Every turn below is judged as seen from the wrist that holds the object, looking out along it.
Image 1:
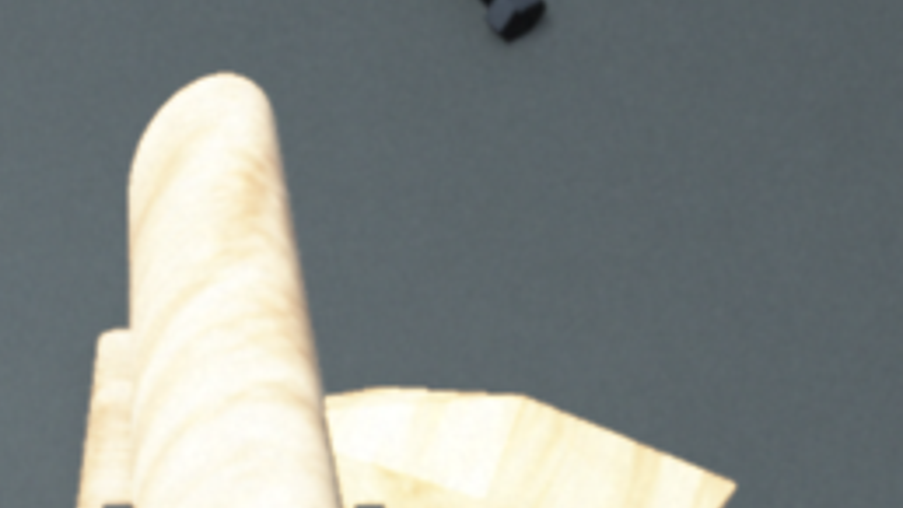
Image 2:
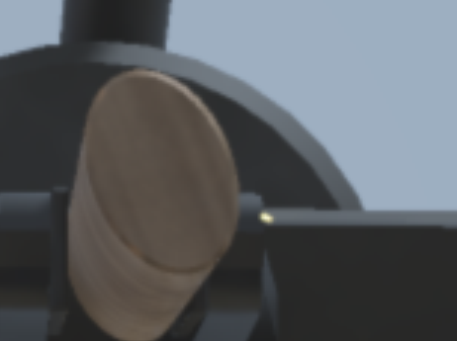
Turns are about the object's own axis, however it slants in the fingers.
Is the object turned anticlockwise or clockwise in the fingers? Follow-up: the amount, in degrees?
22° clockwise
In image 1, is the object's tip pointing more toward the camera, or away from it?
away
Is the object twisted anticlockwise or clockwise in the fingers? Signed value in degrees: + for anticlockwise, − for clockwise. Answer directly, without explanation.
-22
